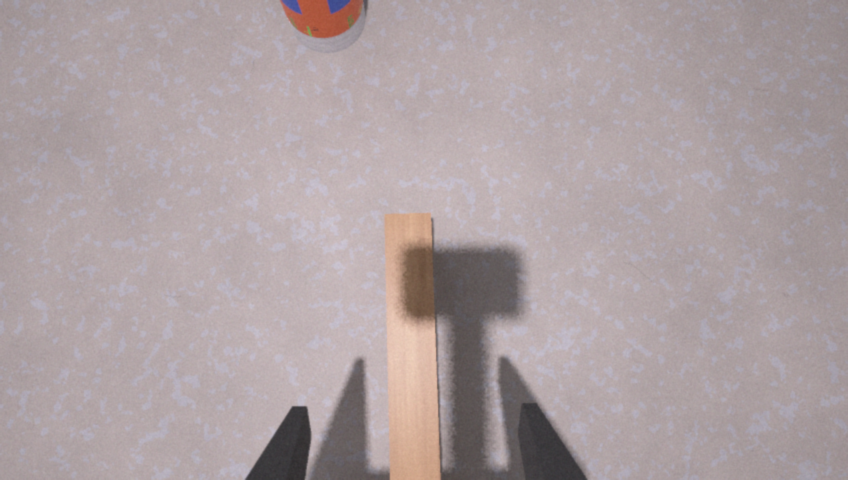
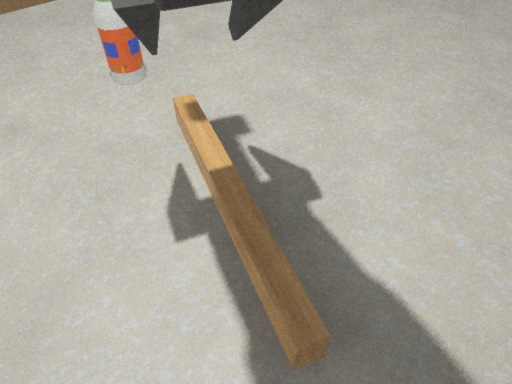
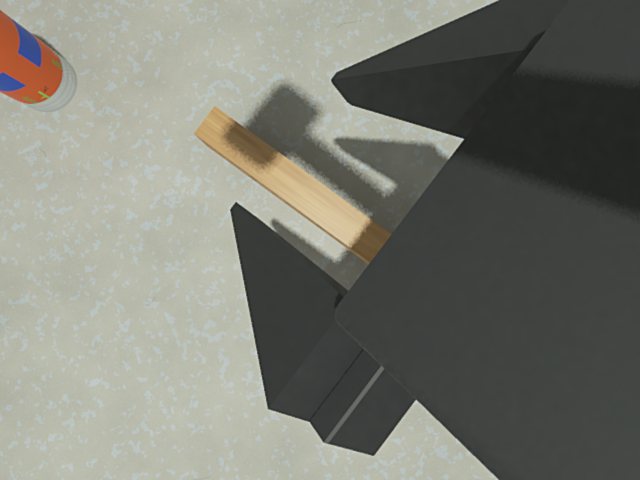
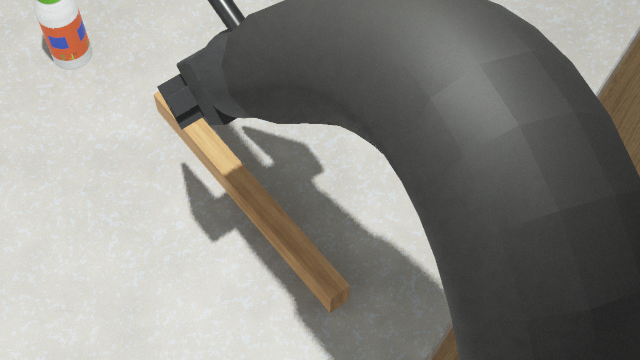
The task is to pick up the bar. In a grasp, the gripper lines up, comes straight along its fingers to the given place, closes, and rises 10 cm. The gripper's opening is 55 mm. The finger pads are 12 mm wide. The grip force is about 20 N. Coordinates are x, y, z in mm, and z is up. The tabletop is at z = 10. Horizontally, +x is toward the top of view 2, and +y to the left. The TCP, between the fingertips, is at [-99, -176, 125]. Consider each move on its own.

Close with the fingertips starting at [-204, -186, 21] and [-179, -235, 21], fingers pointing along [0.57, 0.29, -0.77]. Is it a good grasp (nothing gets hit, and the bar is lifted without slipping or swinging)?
Yes

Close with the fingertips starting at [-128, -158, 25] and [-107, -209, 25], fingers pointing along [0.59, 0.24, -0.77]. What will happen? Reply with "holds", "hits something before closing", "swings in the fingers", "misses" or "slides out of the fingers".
holds

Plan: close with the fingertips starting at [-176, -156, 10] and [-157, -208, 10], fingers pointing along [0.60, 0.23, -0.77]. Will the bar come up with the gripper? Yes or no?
No

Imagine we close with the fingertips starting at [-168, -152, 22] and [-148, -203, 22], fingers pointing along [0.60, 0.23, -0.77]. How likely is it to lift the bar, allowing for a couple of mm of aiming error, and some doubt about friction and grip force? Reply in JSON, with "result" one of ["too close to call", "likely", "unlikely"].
{"result": "unlikely"}

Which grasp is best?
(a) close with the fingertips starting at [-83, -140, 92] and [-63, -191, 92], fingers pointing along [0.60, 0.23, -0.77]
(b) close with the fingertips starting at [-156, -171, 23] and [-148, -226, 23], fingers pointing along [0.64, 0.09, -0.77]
(b)

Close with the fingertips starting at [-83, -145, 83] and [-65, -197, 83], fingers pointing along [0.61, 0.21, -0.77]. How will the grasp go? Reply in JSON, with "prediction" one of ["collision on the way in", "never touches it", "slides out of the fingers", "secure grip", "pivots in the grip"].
{"prediction": "never touches it"}

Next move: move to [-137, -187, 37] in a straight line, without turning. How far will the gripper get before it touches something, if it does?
All the way

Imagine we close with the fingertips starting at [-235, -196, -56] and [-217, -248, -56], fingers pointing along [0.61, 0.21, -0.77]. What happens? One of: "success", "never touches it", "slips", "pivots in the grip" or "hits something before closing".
hits something before closing
